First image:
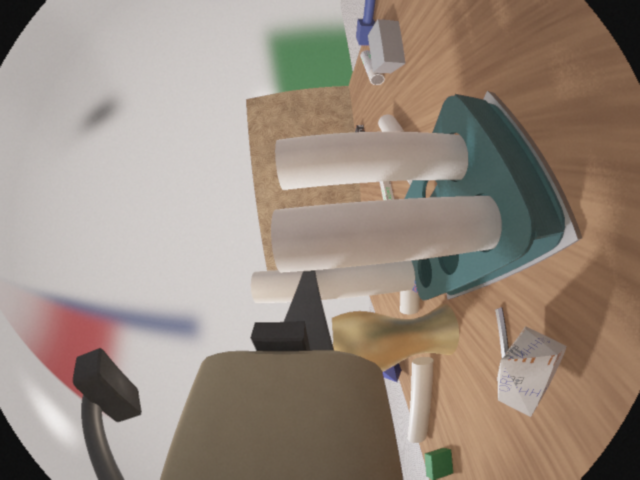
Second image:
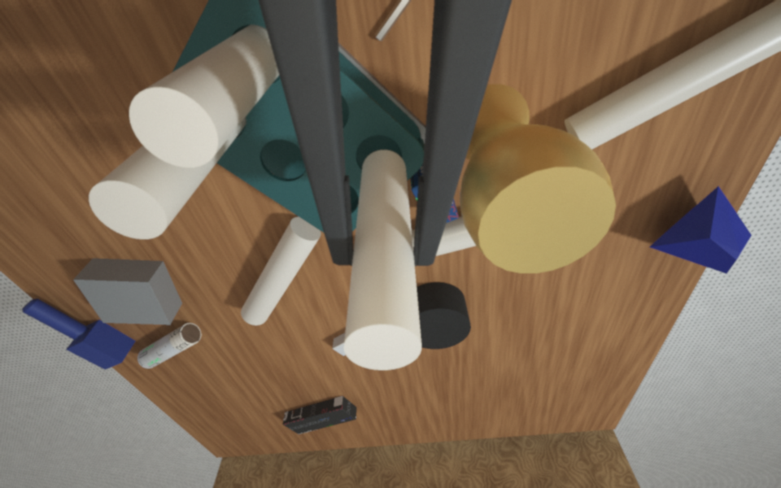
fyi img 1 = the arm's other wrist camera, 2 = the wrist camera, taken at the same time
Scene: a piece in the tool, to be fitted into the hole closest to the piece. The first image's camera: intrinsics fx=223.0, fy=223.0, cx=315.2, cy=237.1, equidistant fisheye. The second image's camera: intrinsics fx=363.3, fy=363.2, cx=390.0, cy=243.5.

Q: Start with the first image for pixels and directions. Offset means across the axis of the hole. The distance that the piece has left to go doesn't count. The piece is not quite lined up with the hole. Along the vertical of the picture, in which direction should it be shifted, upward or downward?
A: Upward
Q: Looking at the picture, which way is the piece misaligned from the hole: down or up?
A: Down
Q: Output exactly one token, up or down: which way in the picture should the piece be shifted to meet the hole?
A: up
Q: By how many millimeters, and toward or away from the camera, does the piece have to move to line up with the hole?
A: 3 mm toward the camera.
